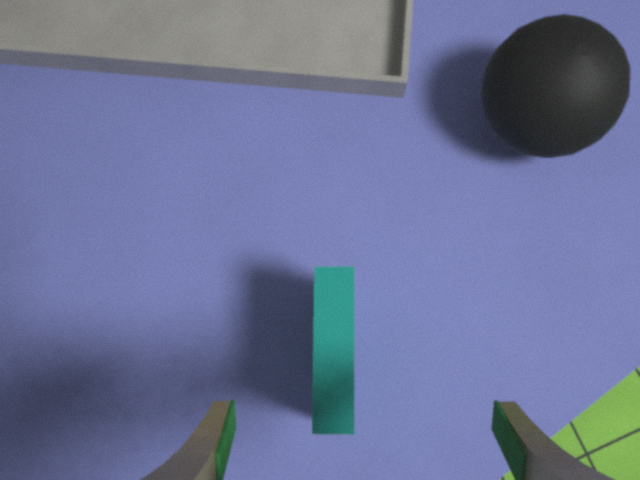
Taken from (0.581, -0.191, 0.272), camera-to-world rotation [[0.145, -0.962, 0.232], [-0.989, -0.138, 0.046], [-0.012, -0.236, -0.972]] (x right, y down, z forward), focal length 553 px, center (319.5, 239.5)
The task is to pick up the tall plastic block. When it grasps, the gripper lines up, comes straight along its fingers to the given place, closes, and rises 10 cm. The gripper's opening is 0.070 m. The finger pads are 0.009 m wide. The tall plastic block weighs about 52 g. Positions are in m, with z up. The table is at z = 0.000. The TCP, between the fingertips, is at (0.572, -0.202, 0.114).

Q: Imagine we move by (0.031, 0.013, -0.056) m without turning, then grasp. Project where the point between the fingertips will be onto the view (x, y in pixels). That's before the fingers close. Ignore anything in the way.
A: (331, 316)

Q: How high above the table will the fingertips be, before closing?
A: 0.057 m

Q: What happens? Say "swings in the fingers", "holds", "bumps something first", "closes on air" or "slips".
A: holds

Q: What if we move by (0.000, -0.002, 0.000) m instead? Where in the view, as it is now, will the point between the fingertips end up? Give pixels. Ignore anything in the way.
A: (371, 415)

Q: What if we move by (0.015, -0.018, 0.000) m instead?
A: (434, 366)

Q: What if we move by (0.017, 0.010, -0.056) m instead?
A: (333, 352)

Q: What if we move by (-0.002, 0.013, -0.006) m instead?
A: (316, 411)
